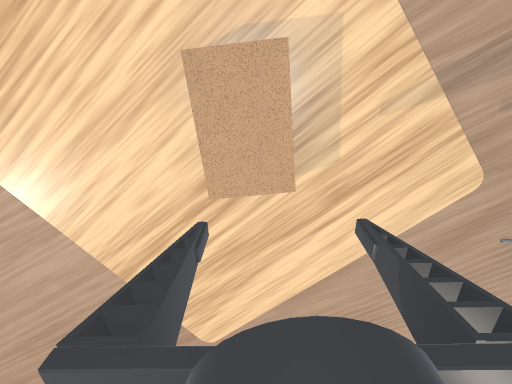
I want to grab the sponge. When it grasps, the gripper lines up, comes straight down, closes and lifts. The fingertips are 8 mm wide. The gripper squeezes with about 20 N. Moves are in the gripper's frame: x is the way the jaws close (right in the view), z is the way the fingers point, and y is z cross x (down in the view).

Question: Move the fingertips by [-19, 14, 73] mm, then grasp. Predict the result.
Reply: It slips out as the fingers close.

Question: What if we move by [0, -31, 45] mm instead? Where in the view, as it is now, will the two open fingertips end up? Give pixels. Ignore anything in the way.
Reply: [216, 147] and [336, 144]

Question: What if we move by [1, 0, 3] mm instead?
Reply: [211, 225] and [356, 223]

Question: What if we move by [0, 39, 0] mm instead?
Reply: [215, 286] and [346, 284]

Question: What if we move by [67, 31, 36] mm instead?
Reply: [319, 238] and [430, 236]

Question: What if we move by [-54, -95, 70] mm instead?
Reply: [127, 38] and [248, 34]

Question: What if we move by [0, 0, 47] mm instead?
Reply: [220, 192] and [331, 189]

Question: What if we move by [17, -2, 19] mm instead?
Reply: [242, 208] and [373, 205]
